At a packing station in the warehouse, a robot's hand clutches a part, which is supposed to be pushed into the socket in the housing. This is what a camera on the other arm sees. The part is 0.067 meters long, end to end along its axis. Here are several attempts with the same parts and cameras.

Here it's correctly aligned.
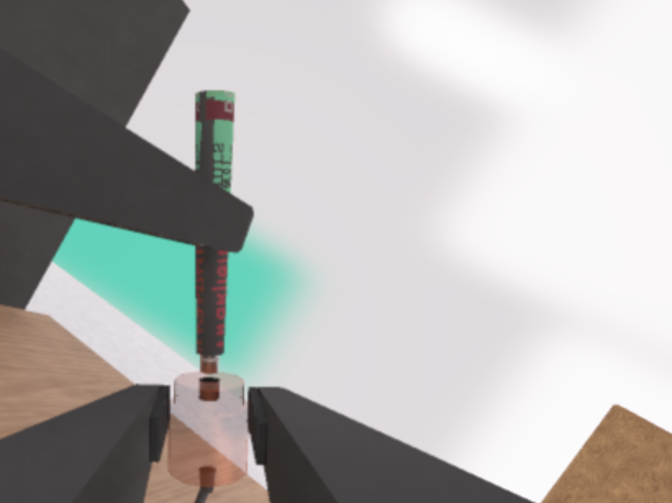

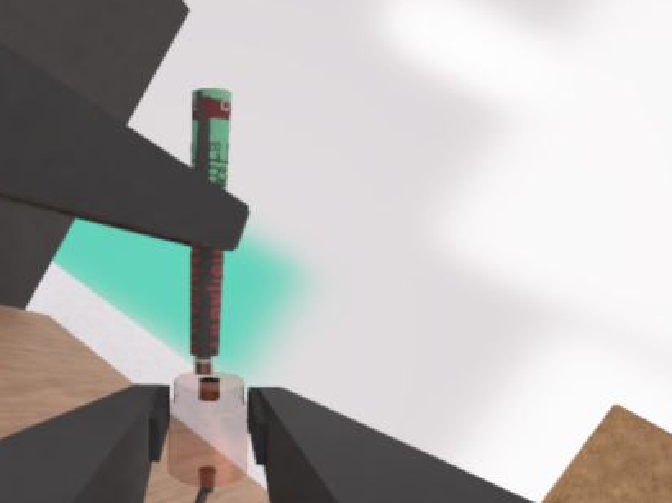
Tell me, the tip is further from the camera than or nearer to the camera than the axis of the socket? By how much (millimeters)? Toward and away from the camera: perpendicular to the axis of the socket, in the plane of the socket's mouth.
Nearer, 2 mm

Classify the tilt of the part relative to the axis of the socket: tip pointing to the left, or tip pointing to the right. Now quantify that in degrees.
Left, 1°
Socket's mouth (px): [209, 379]
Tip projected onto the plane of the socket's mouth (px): [203, 382]

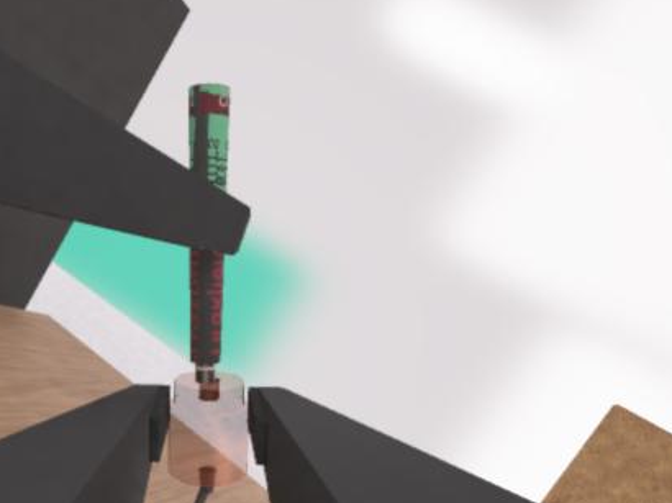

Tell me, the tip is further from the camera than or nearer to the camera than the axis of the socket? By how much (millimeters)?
Nearer, 9 mm

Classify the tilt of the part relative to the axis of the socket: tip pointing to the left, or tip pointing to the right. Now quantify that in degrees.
0°
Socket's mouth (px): [209, 379]
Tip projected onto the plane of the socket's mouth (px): [204, 390]

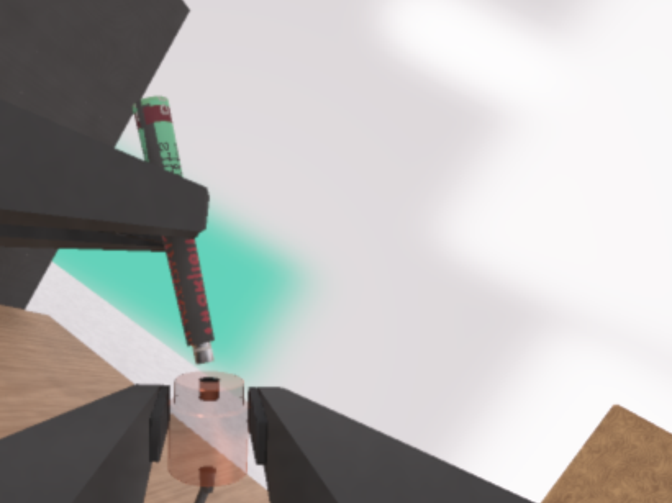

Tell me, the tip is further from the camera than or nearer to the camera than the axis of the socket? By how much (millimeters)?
0 mm

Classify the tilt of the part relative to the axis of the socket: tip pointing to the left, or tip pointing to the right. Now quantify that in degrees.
Right, 13°
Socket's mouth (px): [209, 379]
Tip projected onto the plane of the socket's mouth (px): [204, 379]

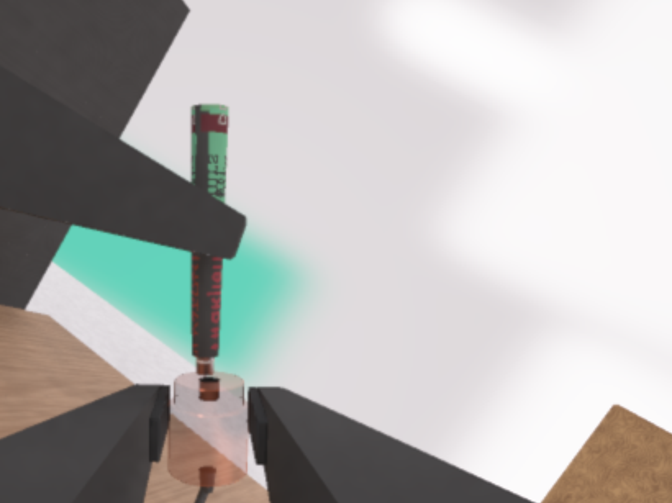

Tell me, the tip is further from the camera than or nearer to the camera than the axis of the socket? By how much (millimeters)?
Further, 6 mm

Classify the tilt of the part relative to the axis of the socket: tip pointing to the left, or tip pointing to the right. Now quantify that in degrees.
0°
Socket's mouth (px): [209, 379]
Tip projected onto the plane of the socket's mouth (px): [204, 373]

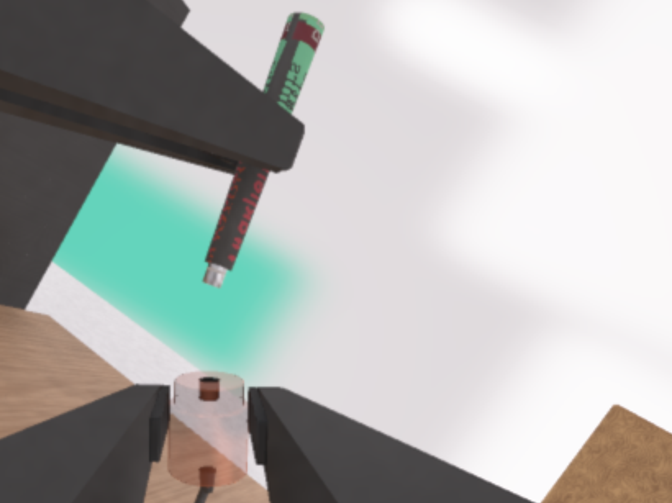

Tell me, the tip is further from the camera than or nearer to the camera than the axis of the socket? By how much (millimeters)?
0 mm

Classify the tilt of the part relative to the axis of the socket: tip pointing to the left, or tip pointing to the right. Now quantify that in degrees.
Left, 19°
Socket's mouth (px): [209, 379]
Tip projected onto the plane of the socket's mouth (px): [209, 379]

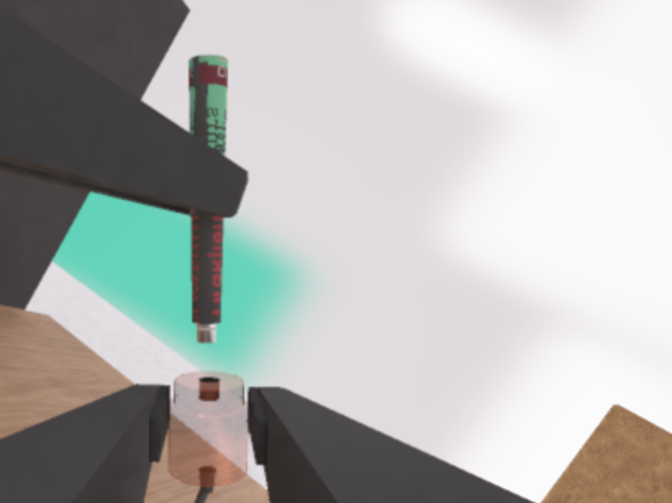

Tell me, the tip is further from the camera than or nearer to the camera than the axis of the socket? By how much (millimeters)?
Nearer, 1 mm

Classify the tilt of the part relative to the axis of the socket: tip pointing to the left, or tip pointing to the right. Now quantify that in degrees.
Right, 1°
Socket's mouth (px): [209, 379]
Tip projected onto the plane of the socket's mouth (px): [205, 380]

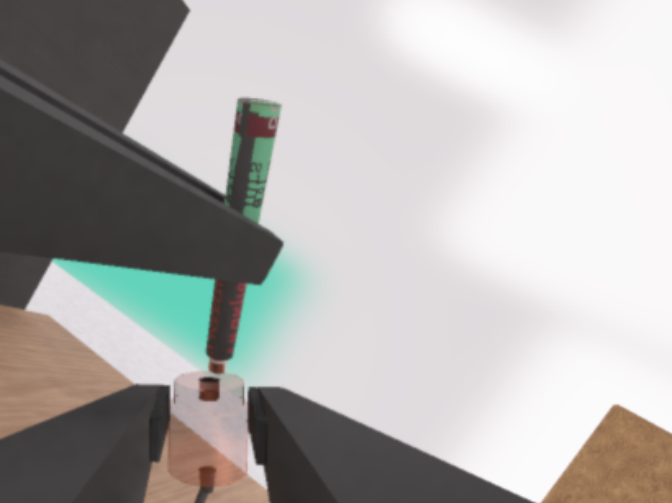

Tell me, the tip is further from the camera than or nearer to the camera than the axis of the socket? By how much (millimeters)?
Further, 5 mm

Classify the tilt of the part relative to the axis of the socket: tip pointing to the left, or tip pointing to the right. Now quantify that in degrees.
Left, 6°
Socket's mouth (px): [209, 379]
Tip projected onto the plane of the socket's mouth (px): [216, 374]
